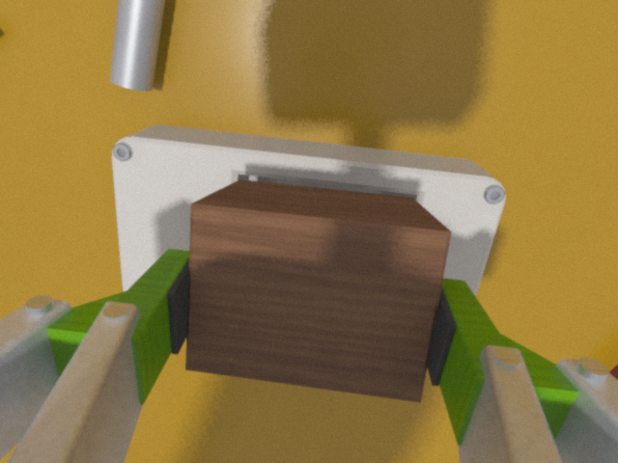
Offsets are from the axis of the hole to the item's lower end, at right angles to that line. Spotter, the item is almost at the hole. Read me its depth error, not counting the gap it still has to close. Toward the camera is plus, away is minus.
+5.3 mm
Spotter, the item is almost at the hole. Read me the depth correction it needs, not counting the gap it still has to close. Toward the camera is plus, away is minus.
-5.3 mm
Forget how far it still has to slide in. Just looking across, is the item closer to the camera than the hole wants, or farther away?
closer
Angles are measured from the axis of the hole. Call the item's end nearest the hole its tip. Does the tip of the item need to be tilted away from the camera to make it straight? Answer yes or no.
no
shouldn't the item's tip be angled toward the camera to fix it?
yes
